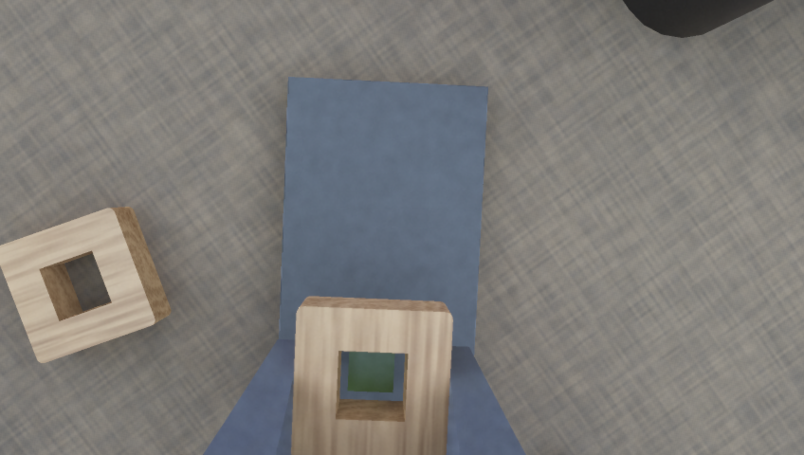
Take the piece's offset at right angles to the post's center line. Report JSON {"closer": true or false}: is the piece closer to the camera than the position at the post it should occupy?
{"closer": true}
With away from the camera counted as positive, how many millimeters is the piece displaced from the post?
-0.8 mm
